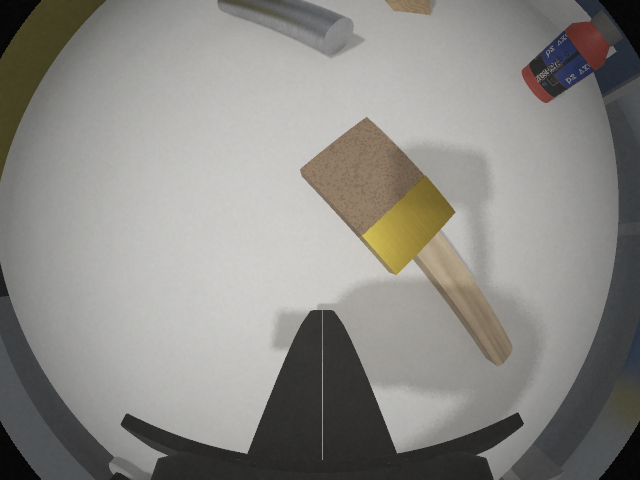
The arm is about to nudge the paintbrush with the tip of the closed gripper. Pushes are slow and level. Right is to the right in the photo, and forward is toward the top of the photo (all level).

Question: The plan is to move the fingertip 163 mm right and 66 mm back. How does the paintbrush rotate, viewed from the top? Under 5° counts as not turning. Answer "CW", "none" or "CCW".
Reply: none

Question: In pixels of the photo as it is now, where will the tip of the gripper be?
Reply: (523, 368)

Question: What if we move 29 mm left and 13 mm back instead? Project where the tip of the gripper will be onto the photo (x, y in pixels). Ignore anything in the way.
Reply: (269, 334)

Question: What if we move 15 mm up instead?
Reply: (321, 321)

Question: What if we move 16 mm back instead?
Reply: (322, 340)
